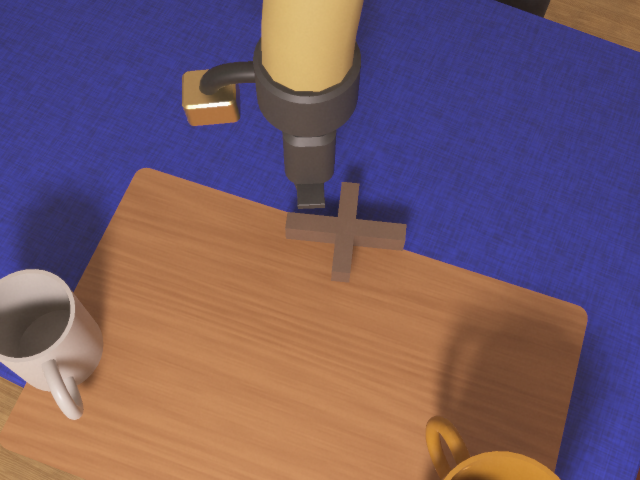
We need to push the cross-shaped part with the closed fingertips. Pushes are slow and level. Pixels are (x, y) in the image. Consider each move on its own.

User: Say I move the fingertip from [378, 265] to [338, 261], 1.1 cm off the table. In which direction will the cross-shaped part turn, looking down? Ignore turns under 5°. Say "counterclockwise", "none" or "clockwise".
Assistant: clockwise

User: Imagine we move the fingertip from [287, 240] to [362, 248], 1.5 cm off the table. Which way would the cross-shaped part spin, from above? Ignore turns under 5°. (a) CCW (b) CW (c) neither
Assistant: a

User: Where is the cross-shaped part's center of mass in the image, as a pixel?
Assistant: [345, 231]
